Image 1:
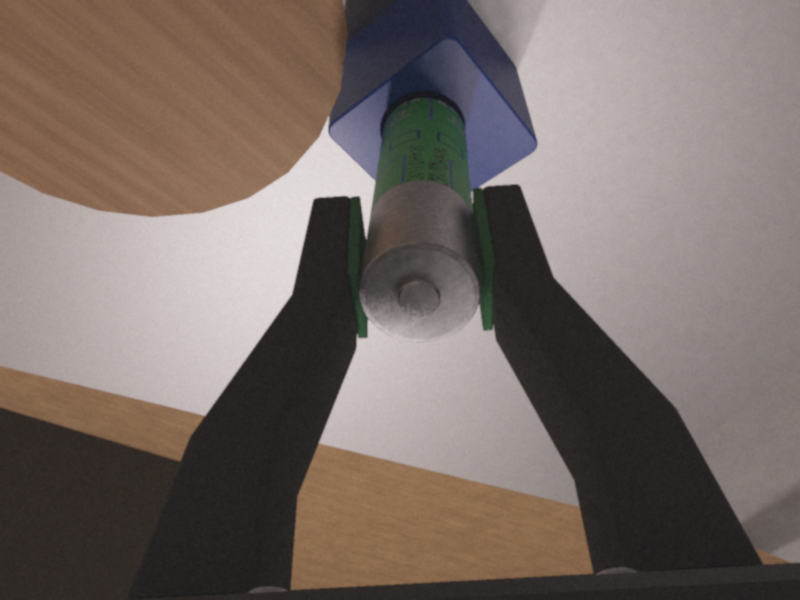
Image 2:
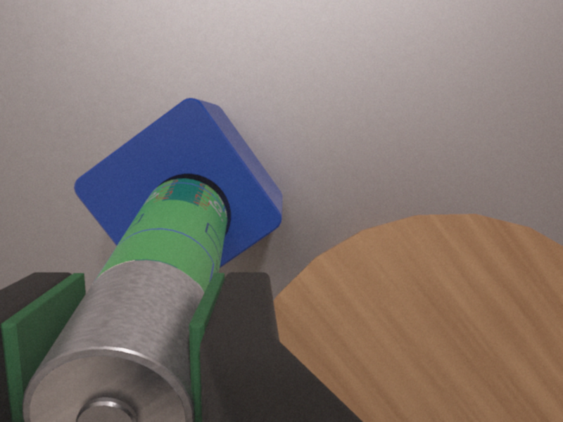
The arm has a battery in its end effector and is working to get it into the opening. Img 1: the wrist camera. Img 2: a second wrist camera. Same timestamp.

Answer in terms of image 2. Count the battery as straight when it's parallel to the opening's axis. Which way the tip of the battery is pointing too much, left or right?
It points too much to the left.
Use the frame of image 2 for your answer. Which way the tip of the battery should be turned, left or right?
It should be turned to the right.
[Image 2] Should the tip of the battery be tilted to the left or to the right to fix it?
The tip should be tilted to the right.
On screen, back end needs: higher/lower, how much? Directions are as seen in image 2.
Higher, 10°
